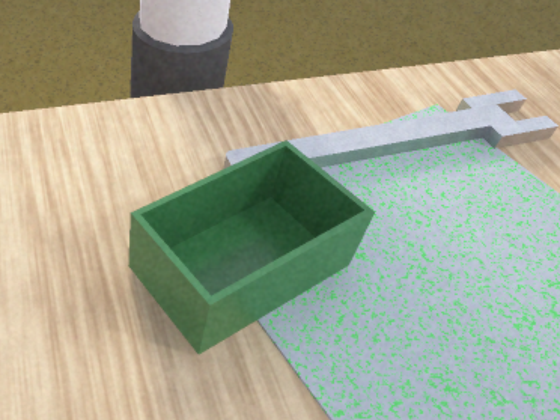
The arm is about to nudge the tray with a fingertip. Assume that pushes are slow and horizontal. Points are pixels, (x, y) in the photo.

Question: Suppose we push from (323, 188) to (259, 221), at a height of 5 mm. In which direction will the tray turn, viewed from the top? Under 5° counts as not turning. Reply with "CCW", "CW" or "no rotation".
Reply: CCW
